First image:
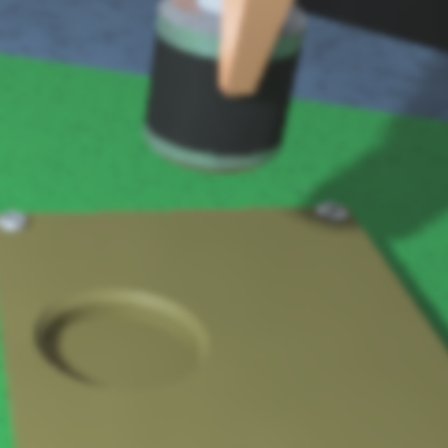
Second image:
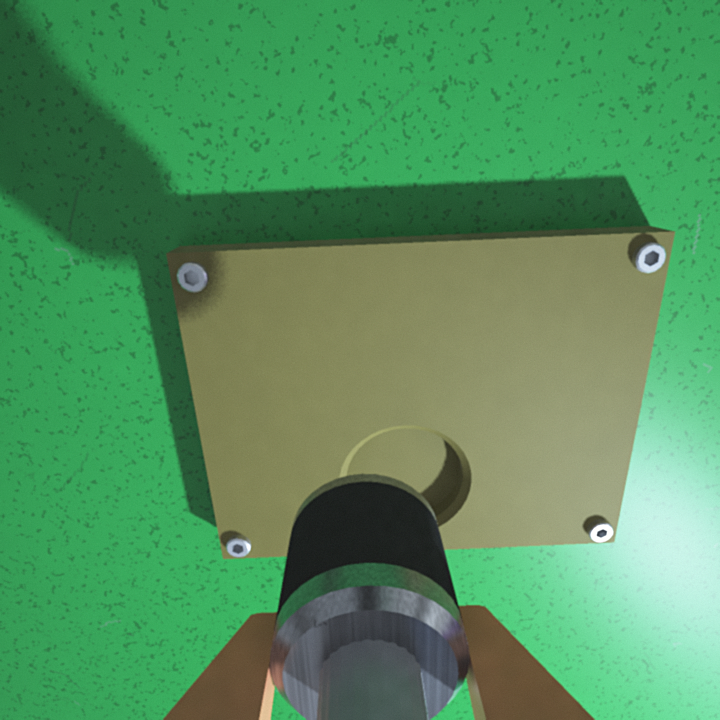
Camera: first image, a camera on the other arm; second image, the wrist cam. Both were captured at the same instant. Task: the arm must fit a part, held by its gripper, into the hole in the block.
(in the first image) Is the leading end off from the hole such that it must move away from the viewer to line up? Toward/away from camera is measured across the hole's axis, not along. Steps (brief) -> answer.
The first image: leading end at [210, 146], hole at [120, 336]
The second image: leading end at [364, 530], hole at [405, 483]
Let g be the gap along the axis, d the offset away from the first image's camera, and s the offset to the right in the first image
s ≈ 14.4 mm
In the first image it looks 40.0 mm out along the axis: 0.82 g + 0.57 d - 0.02 s = 40.0
In the second image it looks -9.2 mm across the axis (right is positive): -0.93 d + 0.36 s = -9.2
Solving: g = 38.4 mm, d = 15.5 mm
=> No
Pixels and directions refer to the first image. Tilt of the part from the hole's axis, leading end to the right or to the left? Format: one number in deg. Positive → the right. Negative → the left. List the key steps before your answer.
Leading end at [210, 146]
10 mm back along its center line: [217, 101]
If it were straight, that would be at [215, 101]
The difference has a component of 2.3 px to the right
At about 5.16 px/mm, that's 2.3 / 5.16 = 0.4 mm
Its rear end leans asin(0.4 / 10) = 2° that way, so its leading end points to the left
=> -2
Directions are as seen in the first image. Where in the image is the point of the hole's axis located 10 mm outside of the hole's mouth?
[123, 296]
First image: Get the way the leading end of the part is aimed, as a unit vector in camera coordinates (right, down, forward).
[-0.03, 0.87, 0.50]
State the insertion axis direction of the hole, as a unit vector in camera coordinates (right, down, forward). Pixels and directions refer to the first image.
[0.02, 0.87, 0.49]
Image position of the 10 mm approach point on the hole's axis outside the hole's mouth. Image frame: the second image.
[409, 506]
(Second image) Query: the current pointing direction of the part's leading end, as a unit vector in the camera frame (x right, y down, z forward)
[-0.02, -0.33, 0.94]
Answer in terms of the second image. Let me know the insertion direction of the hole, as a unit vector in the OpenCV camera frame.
[-0.02, -0.38, 0.93]
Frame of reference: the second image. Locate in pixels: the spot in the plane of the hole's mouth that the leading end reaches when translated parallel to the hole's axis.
[361, 429]
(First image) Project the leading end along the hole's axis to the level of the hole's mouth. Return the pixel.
[192, 303]
